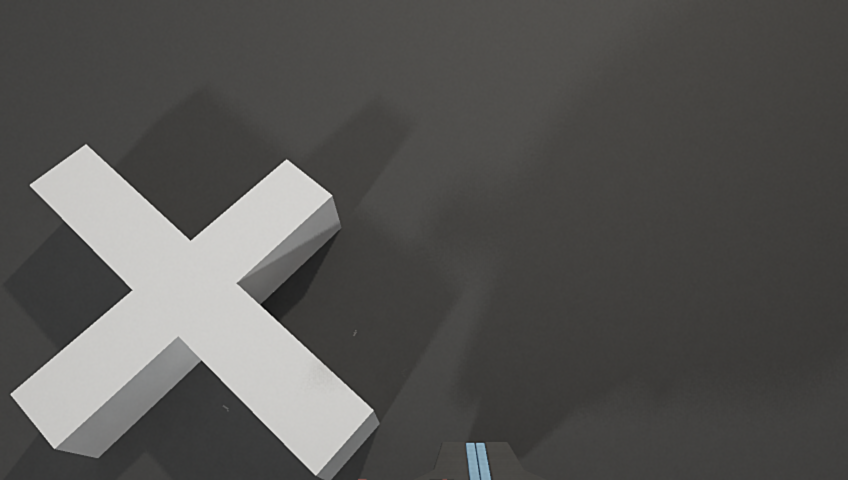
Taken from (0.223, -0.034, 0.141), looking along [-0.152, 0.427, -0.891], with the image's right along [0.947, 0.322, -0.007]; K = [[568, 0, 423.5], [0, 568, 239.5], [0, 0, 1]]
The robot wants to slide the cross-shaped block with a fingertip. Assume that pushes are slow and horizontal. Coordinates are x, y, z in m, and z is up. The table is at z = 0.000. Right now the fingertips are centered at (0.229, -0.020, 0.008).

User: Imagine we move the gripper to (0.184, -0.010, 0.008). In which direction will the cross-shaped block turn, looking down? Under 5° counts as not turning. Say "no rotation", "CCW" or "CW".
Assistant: no rotation

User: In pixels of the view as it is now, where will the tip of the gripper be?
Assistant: (301, 360)

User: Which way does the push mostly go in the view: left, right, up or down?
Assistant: left

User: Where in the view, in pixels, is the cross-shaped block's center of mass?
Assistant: (197, 299)
